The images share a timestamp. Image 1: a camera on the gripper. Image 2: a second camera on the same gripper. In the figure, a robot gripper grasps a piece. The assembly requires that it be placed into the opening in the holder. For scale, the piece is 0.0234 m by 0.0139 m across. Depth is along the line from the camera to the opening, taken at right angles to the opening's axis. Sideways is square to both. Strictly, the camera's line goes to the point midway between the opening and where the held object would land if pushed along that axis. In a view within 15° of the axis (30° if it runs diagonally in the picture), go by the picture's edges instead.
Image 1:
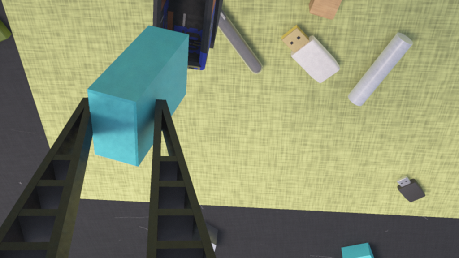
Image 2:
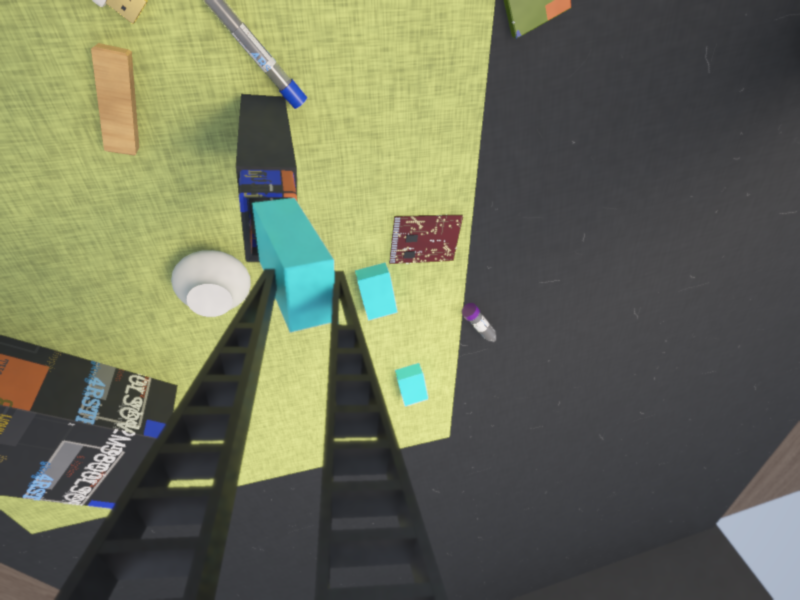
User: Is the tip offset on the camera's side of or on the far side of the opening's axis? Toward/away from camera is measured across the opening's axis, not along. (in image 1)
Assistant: far side

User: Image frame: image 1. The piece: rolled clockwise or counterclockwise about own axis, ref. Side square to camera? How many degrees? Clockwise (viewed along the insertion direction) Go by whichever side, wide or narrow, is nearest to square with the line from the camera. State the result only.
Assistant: counterclockwise, 31°

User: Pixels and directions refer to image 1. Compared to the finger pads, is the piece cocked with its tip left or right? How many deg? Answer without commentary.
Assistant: right, 21°

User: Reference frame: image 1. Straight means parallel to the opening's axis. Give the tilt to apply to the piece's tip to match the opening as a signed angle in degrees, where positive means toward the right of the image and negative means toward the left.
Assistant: -12°

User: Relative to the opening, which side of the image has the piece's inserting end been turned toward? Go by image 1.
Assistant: Right

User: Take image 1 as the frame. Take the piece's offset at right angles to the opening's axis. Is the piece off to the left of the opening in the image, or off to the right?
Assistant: It's off to the left.

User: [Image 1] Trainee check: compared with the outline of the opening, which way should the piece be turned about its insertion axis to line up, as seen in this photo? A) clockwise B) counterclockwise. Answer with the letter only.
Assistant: A

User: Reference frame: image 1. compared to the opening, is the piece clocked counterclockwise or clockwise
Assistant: counterclockwise
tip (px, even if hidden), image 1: (168, 60)
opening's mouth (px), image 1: (180, 31)
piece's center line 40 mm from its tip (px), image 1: (113, 130)
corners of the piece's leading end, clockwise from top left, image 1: (150, 26), (187, 35), (185, 91), (151, 82)
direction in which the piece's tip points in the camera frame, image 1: [0.28, -0.59, 0.75]
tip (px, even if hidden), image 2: (276, 230)
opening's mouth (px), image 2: (270, 229)
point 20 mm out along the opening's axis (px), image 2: (271, 259)
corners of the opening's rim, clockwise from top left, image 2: (246, 199), (290, 199), (291, 256), (251, 257)
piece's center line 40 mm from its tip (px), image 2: (311, 297)
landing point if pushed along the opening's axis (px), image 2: (275, 215)
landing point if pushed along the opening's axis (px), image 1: (173, 44)

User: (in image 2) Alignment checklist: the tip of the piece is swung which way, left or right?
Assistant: left
